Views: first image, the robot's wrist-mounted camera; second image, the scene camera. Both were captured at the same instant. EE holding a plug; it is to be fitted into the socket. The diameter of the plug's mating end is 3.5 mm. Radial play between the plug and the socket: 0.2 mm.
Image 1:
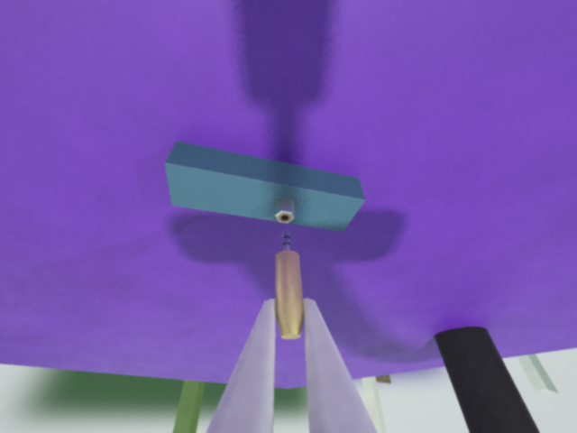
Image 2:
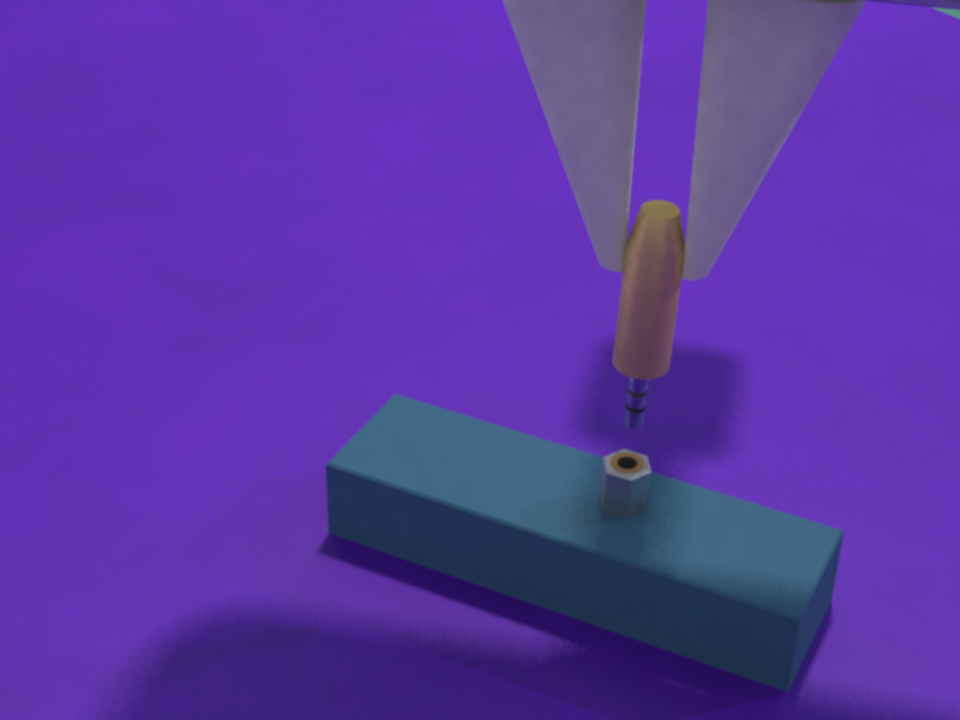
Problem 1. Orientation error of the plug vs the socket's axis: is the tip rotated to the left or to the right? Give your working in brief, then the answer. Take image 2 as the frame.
Tip at [633, 426]
30 mm back along its center line: [650, 287]
If it were straight, that would be at [644, 286]
The difference has a component of 6.0 px to the right
At about 5.77 px/mm, that's 6.0 / 5.77 = 1.0 mm
Its back end leans asin(1.0 / 30) = 2° that way, so its tip points to the left
So: left
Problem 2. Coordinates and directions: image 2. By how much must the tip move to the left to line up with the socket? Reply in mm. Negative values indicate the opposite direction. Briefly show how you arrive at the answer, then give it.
Tip at [633, 426], socket at [627, 463]
Gap along the axis ≈ 8.3 mm
Pushed straight in, it lands at [630, 462]
Its miss has a component of 2.8 px to the right
Scale that way ≈ 5.37 px/mm
Offset = 2.8 / 5.37 = 0.5 mm
So: +0.5
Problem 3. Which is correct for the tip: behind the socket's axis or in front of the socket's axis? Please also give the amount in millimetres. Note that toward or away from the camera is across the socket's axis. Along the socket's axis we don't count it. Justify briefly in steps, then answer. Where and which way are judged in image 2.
Image 2: tip at [633, 426], socket at [627, 463]
Image 1: tip at [285, 230], socket at [284, 217]
Let g be the gap along the axis, d the offset away from image 2's camera, and s the offset to the right in image 2
s ≈ 0.5 mm
In image 2 it looks 6.8 mm out along the axis: 0.8 g + 0.6 d = 6.8
In image 1 it looks 6.0 mm out along the axis: 0.76 g - 0.65 d - 0.07 s = 6.0
Solving: g = 8.2 mm, d = 0.3 mm
So: behind, 0.3 mm
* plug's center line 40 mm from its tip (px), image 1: [290, 320]
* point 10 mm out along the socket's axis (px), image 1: [284, 234]
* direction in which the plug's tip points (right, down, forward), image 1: [-0.05, -0.76, 0.65]
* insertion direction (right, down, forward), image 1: [-0.01, -0.76, 0.65]
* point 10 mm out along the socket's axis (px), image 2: [630, 419]
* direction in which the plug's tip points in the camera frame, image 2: [-0.05, 0.83, 0.56]
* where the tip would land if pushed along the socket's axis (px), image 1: [285, 217]
